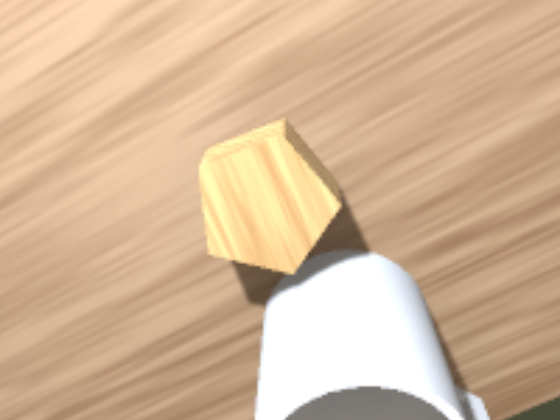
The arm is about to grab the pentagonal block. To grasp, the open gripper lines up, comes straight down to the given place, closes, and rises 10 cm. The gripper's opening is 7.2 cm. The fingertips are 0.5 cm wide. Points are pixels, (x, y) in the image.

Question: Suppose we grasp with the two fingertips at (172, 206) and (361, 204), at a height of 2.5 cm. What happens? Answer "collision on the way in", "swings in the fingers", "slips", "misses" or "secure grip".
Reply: secure grip
